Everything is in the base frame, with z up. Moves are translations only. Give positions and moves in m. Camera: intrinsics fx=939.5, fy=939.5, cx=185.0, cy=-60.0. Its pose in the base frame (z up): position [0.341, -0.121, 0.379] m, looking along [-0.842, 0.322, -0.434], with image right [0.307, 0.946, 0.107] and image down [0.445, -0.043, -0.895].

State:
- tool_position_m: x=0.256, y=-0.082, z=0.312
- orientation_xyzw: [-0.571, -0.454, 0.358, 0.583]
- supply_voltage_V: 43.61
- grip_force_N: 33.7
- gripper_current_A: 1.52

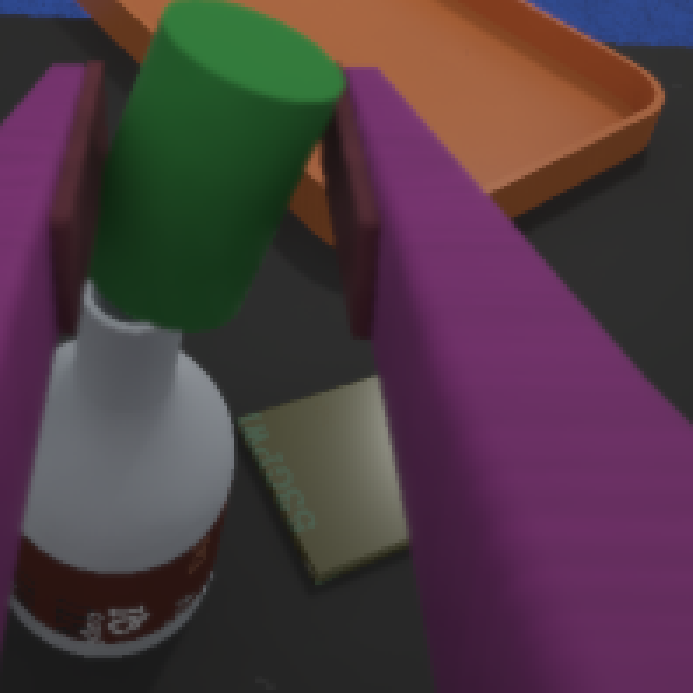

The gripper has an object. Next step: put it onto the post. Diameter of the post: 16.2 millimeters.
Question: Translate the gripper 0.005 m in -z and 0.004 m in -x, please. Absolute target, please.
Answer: x=0.252, y=-0.082, z=0.307

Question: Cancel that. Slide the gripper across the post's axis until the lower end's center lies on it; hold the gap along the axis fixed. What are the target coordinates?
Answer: x=0.237, y=-0.078, z=0.312
